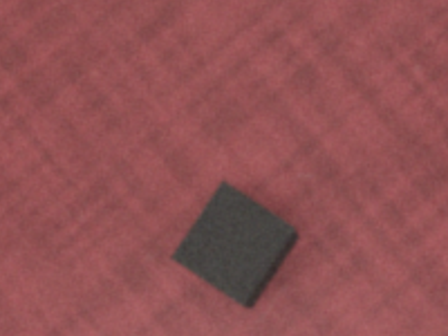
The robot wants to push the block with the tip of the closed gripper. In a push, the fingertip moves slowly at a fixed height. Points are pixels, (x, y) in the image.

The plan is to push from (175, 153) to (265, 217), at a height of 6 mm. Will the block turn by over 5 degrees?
Yes
